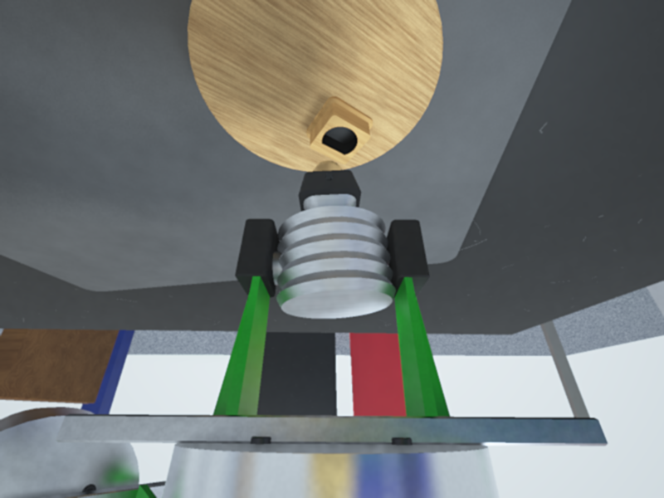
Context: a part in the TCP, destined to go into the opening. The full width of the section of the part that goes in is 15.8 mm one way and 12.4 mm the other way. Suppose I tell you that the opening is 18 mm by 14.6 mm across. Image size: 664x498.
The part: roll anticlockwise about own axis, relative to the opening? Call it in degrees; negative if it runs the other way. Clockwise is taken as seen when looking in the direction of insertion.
33
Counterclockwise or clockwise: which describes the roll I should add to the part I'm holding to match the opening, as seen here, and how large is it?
Clockwise, 33°.
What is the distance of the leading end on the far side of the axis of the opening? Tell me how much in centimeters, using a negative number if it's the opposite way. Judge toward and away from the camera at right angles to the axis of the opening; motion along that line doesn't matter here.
-0.6
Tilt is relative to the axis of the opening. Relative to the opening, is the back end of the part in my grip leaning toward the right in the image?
Yes
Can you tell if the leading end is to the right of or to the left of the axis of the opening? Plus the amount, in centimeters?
Left, 0.6 cm
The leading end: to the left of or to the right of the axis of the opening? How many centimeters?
Left, 0.6 cm
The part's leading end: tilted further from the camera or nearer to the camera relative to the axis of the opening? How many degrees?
Nearer, 4°
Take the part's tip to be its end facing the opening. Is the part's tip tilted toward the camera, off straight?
Yes.
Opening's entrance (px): (339,142)
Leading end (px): (327,168)
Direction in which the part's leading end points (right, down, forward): [-0.06, -0.90, 0.43]
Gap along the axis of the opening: 2.4 cm
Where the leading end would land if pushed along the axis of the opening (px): (326,132)
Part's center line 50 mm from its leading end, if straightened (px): (328,272)
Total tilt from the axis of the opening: 4°
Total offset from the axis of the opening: 0.9 cm
